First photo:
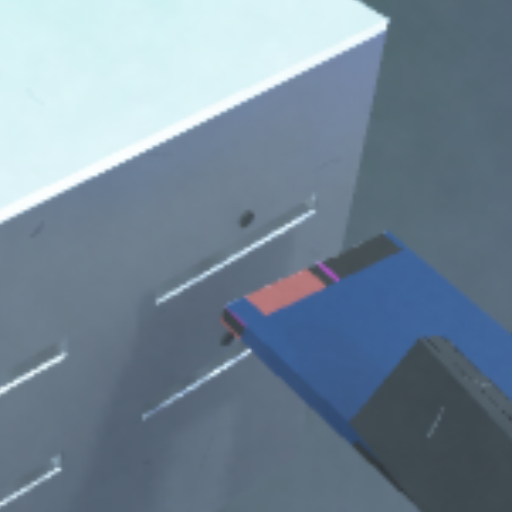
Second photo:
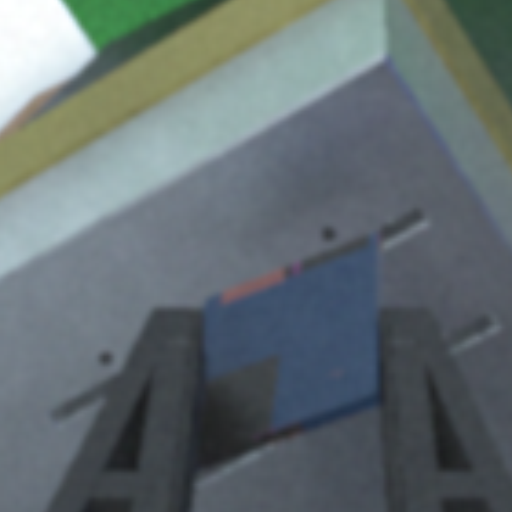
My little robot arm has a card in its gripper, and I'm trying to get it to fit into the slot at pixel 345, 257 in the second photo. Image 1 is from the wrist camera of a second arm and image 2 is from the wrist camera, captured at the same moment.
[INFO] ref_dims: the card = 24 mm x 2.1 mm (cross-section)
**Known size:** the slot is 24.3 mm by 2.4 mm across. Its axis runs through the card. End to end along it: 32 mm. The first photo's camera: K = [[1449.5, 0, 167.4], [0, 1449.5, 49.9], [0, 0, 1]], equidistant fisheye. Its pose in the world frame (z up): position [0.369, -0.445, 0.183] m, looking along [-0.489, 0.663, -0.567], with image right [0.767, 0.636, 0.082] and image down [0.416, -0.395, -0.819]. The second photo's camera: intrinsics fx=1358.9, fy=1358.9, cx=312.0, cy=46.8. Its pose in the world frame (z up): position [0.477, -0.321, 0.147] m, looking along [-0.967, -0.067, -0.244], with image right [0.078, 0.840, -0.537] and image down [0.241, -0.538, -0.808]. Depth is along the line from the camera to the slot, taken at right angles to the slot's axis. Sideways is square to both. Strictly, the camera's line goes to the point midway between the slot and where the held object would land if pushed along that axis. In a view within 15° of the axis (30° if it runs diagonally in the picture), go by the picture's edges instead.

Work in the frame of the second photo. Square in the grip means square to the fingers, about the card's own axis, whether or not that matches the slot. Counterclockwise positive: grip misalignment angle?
+26°
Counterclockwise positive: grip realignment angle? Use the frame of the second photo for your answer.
-26°
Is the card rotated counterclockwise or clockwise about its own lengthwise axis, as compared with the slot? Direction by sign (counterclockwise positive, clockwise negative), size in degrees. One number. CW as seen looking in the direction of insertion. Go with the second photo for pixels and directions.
-7
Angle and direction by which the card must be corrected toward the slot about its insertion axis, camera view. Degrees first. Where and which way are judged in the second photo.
7° counterclockwise
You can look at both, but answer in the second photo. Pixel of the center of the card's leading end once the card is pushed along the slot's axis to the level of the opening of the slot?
(298, 229)
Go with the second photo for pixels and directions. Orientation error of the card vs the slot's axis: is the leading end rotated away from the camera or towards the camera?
towards
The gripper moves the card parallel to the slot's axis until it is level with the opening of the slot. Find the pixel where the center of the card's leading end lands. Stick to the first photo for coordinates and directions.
(226, 211)
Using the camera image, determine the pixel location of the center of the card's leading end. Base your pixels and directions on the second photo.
(293, 270)
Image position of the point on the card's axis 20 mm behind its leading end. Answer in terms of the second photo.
(283, 366)
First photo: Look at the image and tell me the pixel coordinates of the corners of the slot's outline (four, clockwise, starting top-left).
(158, 286), (317, 195), (314, 211), (157, 302)
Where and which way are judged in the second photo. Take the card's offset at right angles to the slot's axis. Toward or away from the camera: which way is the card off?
Toward the camera
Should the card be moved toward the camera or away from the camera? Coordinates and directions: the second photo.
away from the camera
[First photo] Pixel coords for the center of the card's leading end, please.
(307, 273)
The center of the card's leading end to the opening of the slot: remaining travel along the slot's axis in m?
0.012 m
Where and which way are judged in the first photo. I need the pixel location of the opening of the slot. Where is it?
(240, 247)
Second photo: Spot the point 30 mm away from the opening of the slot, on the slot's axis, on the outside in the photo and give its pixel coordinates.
(340, 379)
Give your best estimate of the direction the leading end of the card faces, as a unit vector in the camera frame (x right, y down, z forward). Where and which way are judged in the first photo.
[-0.63, -0.53, 0.57]
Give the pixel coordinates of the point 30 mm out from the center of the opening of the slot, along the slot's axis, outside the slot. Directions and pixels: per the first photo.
(448, 406)
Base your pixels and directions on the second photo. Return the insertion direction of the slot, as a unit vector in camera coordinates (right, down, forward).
[0.04, -0.31, 0.95]
